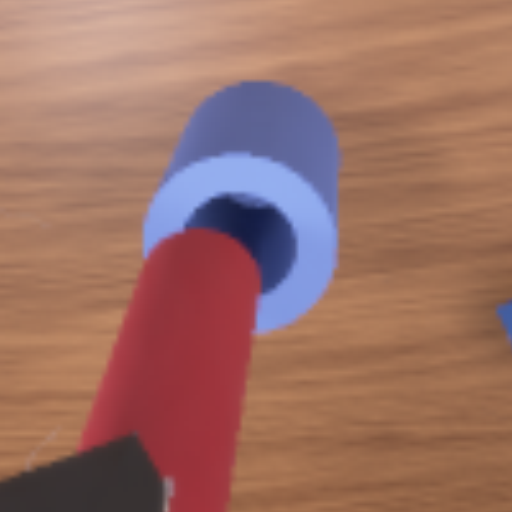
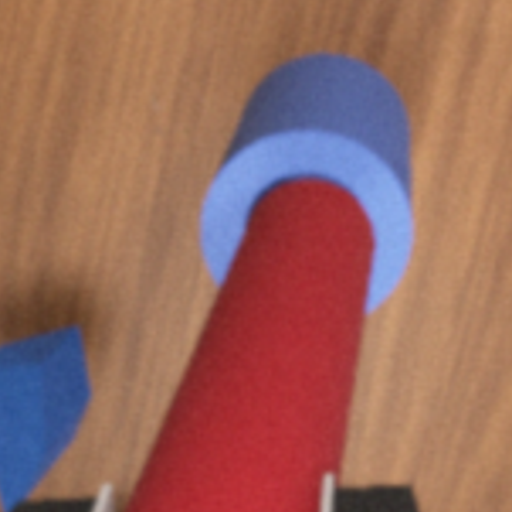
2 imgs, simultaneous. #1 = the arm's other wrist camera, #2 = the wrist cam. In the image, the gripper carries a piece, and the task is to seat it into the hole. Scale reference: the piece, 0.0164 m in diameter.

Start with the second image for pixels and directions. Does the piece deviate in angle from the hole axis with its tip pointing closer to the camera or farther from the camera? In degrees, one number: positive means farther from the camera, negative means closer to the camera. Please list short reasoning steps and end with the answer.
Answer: If it were straight, the piece would be seen about 22° from end-on
It's seen about 22° from end-on
Its back end leans 22 - 22 = 0°
Answer: 0
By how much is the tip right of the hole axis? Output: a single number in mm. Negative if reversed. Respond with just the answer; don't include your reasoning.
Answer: 0.7
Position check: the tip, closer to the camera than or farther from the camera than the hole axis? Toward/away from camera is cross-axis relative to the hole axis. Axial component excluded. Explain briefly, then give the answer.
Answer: The second image: tip at [310, 242], hole at [306, 232]
The first image: tip at [200, 283], hole at [239, 246]
Let g be the gap along the axis, d the offset away from the second image's camera, and s the offset to the right in the second image
s ≈ 0.7 mm
In the second image it looks 1.2 mm out along the axis: 0.37 g + 0.93 d = 1.2
In the first image it looks 6.1 mm out along the axis: 0.38 g - 0.38 d - 0.84 s = 6.1
Solving: g = 13.5 mm, d = -4.1 mm
Answer: Closer
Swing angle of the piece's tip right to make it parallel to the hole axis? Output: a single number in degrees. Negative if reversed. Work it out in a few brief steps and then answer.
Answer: Tip at [310, 242]
50 mm back along its center line: [251, 448]
If it were straight, that would be at [271, 454]
The difference has a component of 20.8 px left
At about 11.33 px/mm, that's 20.8 / 11.33 = 1.8 mm
Its back end leans asin(1.8 / 50) = 2° that way, so its tip points right
Answer: -2
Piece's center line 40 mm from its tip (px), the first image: [160, 442]
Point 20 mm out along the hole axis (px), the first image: [226, 303]
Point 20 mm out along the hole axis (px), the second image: [295, 293]
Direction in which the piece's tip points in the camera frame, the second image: [0.00, -0.18, 0.98]
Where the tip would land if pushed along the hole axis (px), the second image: [317, 205]
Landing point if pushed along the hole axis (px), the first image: [211, 246]
